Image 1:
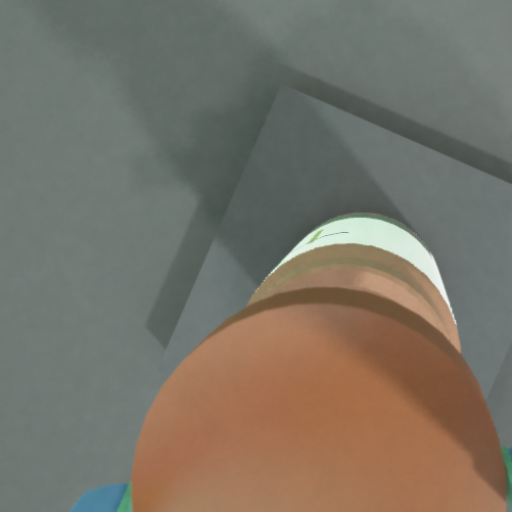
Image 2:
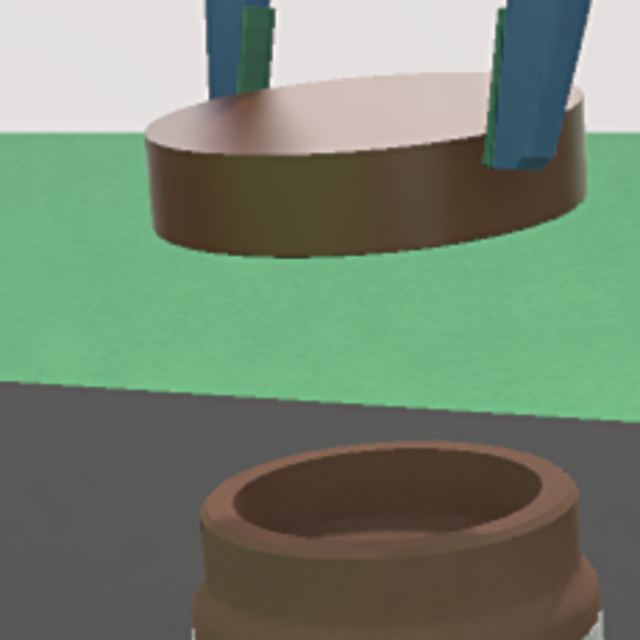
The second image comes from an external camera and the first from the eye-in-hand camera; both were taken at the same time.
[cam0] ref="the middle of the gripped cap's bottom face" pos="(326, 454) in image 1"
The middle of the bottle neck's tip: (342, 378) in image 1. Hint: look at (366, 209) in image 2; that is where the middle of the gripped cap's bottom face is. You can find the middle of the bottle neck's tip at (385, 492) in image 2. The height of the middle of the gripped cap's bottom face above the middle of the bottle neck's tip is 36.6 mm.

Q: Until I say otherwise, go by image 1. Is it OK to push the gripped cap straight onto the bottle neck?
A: Yes. It's lined up and straight, so push it straight on.
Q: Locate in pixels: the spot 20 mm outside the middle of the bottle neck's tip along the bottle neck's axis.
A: (334, 414)
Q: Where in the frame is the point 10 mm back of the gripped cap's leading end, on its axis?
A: (319, 484)
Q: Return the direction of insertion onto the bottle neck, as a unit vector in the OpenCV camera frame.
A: [0.01, 0.00, 1.00]
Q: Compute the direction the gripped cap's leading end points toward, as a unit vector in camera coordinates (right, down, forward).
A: [0.02, 0.00, 1.00]
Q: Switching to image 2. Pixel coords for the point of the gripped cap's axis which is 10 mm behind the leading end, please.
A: (361, 128)
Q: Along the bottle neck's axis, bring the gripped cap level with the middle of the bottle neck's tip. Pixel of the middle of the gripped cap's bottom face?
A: (385, 491)
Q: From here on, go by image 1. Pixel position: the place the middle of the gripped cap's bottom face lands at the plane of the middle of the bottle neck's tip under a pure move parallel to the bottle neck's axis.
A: (343, 378)
